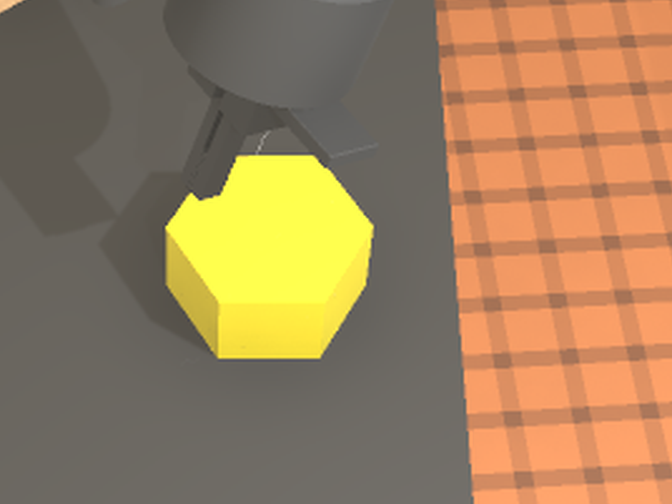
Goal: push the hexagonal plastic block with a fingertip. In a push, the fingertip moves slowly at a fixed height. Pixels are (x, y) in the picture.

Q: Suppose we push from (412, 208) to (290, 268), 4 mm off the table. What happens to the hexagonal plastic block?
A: It slides along with almost no turn.

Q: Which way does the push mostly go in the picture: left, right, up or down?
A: left
